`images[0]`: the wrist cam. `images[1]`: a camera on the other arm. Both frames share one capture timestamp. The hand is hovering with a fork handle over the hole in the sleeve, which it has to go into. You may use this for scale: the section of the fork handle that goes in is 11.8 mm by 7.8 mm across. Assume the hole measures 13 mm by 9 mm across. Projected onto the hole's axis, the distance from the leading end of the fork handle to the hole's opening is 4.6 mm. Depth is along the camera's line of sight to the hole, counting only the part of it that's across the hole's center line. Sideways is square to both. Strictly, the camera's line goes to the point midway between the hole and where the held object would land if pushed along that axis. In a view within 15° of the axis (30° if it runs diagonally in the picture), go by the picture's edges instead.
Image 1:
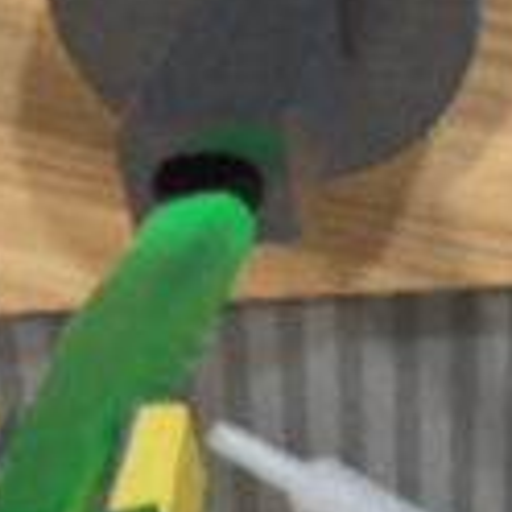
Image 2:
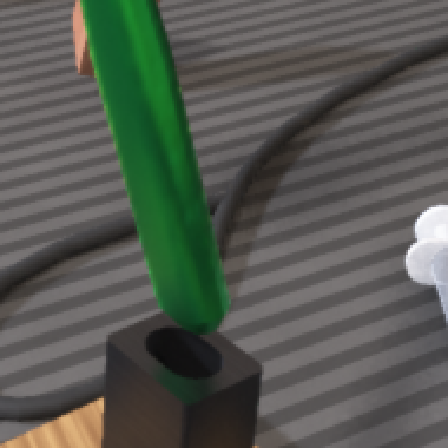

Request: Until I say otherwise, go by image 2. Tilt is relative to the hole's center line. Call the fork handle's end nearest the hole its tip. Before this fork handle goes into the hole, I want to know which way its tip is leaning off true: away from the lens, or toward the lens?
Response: Away from the lens

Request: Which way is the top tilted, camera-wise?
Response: Toward the camera.

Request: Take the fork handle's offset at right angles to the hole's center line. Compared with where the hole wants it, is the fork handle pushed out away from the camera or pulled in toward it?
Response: Pushed out

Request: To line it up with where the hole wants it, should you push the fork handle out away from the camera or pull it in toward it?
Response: Pull in

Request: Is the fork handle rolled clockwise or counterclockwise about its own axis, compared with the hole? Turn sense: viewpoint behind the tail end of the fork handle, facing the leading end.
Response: counterclockwise

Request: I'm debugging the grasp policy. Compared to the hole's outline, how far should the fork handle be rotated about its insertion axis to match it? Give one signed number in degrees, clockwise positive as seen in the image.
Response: 7.0°

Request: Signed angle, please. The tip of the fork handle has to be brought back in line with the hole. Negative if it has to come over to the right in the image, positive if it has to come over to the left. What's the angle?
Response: 14.7°

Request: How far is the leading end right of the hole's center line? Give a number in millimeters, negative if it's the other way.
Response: 1.7

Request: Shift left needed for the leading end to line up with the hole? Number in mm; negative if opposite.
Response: 1.7
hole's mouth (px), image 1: [208, 188]
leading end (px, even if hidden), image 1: [203, 225]
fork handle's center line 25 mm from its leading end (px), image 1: [171, 279]
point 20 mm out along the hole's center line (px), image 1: [170, 272]
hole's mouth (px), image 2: [183, 352]
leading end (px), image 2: [198, 321]
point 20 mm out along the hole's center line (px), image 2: [193, 237]
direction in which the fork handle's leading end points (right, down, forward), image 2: [0.25, 0.84, 0.48]
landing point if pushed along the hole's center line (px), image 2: [196, 346]
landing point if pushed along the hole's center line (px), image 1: [211, 207]
